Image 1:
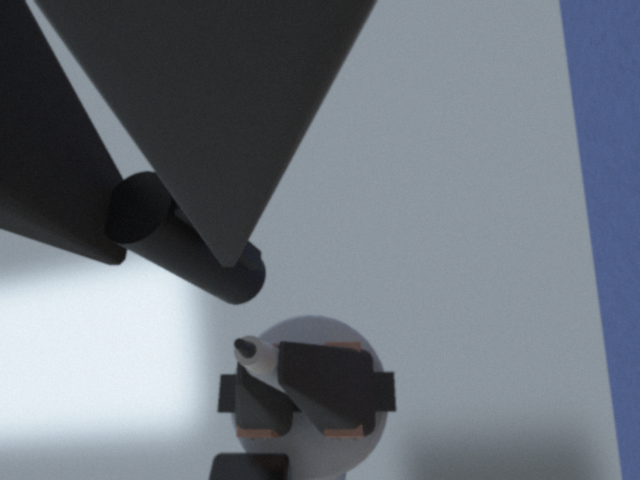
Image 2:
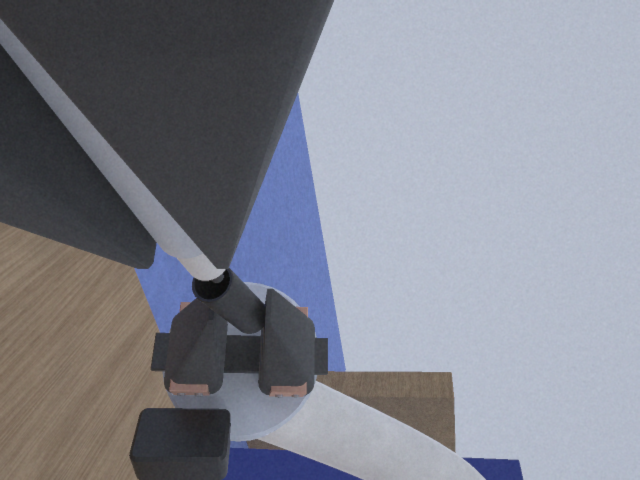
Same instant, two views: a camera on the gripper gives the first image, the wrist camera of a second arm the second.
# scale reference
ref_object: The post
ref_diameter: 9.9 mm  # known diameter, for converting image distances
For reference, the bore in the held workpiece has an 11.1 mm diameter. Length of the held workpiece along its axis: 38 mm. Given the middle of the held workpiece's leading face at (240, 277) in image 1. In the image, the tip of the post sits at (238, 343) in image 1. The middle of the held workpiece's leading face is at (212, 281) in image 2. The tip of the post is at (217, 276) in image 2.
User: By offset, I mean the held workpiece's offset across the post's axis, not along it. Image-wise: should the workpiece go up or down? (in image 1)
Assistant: Down
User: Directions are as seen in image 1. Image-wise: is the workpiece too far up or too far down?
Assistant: Too far up
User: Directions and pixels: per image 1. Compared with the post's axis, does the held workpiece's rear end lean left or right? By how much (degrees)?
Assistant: left, 10°
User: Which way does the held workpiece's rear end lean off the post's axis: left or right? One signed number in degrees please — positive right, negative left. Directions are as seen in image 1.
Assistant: -10
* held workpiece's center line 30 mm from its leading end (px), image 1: (163, 225)
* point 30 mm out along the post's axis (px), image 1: (200, 316)
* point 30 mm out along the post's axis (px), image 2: (238, 312)
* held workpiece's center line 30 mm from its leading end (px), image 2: (244, 310)
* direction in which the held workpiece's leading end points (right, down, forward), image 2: [-0.17, -0.42, -0.89]
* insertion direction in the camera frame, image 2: [0.00, -0.42, -0.91]
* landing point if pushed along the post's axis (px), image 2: (186, 241)
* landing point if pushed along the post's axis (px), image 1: (269, 310)
